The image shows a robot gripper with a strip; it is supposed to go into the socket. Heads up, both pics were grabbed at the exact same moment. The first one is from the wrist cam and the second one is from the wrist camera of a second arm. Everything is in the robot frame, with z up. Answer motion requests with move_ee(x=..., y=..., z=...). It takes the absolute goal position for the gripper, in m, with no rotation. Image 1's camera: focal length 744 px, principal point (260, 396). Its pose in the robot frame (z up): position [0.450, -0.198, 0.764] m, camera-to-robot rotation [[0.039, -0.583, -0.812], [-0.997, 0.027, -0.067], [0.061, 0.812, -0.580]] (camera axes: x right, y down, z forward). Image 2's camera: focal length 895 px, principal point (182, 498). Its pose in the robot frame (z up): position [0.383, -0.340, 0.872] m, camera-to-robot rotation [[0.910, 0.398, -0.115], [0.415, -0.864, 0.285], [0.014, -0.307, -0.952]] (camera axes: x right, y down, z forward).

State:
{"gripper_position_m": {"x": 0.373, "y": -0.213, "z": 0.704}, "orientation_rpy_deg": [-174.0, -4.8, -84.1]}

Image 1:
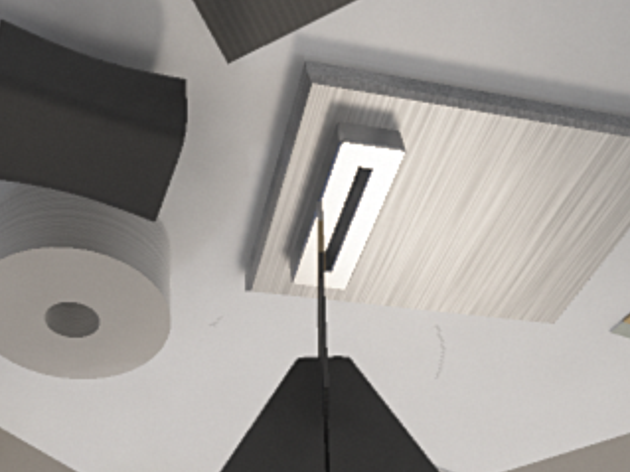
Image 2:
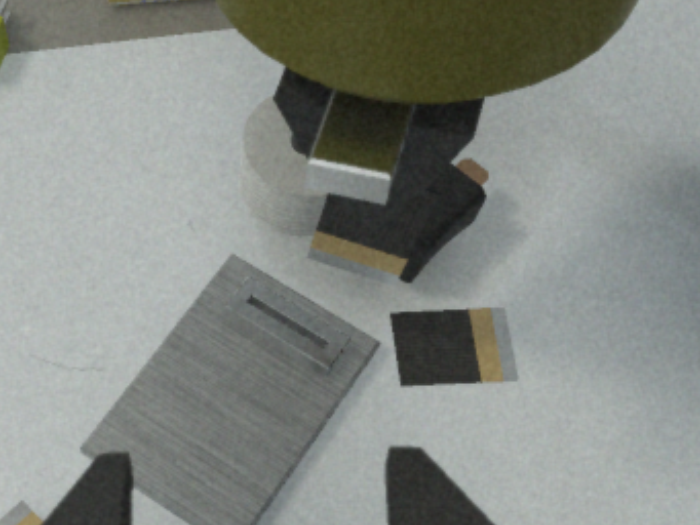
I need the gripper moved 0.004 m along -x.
move_ee(x=0.369, y=-0.213, z=0.704)

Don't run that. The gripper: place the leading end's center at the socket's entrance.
move_ee(x=0.362, y=-0.221, z=0.684)
